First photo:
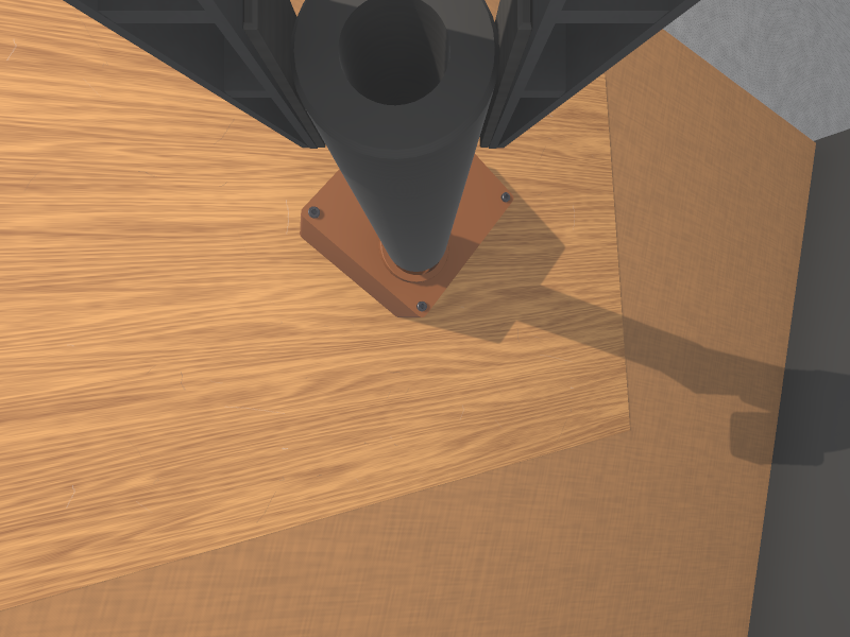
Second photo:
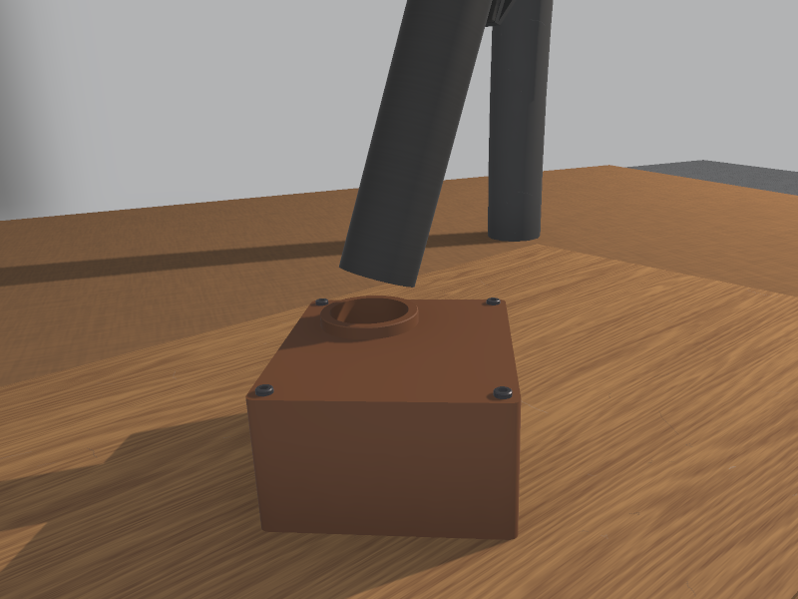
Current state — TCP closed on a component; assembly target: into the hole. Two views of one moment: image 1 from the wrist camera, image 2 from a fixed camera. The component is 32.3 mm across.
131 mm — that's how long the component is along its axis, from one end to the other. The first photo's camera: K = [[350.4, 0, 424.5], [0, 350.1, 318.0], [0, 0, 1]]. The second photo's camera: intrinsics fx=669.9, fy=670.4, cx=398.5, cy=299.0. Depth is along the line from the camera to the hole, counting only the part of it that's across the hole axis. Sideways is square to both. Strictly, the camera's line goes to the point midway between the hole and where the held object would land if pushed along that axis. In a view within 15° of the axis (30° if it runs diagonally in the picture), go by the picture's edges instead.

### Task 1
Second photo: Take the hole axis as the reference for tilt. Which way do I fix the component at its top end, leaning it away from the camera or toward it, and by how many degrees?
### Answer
Toward the camera, 10.4°
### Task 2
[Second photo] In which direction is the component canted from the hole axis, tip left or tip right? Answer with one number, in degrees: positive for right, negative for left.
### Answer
-17.6
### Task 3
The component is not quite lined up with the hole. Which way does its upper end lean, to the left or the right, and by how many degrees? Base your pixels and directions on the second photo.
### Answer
To the right, 17.6°
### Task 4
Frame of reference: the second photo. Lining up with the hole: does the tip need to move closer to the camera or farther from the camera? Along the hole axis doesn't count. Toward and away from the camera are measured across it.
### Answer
Closer
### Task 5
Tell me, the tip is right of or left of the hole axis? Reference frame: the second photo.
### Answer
Right
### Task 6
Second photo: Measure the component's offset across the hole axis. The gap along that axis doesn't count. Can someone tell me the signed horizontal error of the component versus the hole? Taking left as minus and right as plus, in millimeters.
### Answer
+3.9 mm
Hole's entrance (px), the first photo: [416, 246]
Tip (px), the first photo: [416, 240]
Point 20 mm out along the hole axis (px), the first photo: [428, 238]
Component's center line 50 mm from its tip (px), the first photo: [412, 211]
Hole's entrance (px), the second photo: [369, 310]
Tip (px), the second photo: [376, 276]
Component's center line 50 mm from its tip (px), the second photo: [408, 156]
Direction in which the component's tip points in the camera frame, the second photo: [-0.26, 0.96, 0.12]
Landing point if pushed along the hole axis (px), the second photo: [378, 307]
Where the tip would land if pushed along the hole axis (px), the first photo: [408, 245]
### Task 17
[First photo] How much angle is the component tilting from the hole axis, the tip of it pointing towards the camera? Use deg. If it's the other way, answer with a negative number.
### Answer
-17.2
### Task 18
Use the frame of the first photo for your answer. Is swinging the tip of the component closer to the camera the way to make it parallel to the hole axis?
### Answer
Yes
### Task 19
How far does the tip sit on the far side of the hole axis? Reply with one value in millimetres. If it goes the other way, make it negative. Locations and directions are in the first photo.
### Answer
-4.0
